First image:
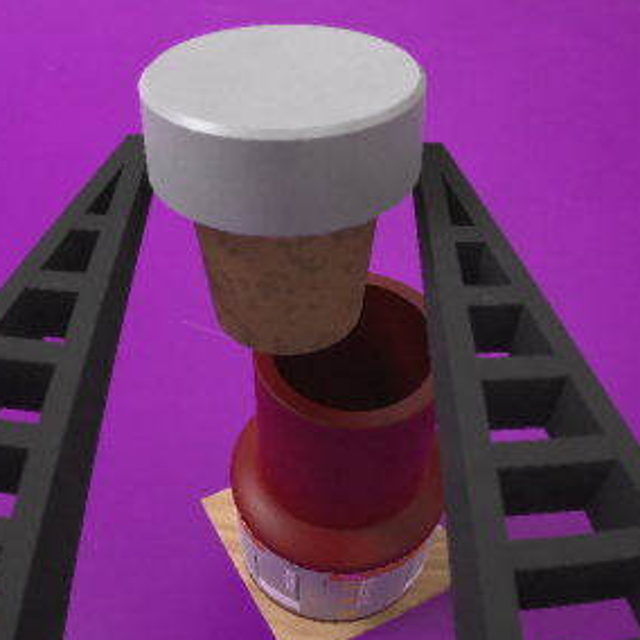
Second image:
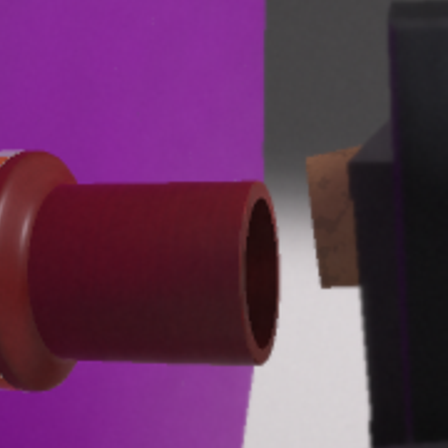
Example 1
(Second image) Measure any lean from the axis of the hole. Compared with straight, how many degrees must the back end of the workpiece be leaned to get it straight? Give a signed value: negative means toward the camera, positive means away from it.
-8°
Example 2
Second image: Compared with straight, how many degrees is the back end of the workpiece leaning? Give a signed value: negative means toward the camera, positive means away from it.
+8°
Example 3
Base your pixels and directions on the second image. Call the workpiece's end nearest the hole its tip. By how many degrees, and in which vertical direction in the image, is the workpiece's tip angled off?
6° down
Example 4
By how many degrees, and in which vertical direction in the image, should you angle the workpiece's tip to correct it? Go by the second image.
6° up
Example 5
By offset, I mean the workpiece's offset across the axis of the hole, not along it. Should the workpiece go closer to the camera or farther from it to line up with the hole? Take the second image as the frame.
Farther
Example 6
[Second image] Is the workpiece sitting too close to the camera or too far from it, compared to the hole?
Too close
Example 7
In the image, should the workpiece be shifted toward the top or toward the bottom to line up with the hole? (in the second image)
Toward the bottom
